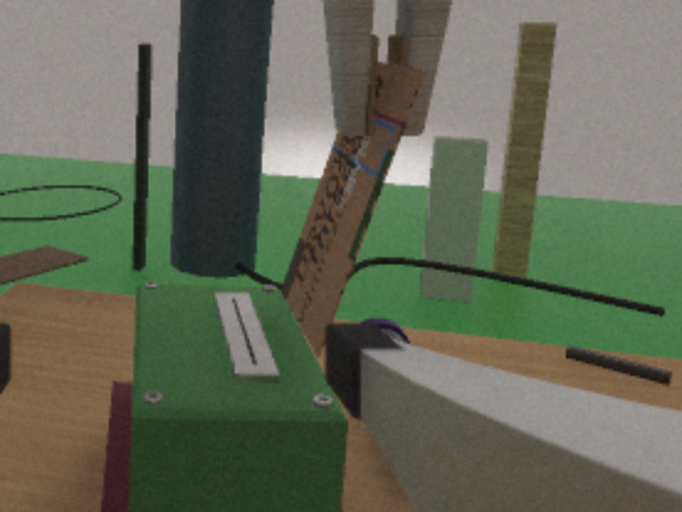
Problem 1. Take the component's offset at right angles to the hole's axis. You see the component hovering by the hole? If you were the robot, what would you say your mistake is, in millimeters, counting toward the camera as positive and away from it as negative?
-5 mm
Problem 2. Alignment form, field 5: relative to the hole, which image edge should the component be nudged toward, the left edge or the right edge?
Left edge
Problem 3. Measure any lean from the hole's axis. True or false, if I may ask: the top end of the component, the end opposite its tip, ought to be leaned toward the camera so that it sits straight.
True
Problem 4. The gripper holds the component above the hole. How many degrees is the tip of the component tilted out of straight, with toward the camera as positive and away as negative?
+3°
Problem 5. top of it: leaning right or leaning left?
right
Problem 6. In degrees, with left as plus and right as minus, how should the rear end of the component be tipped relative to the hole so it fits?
+15°
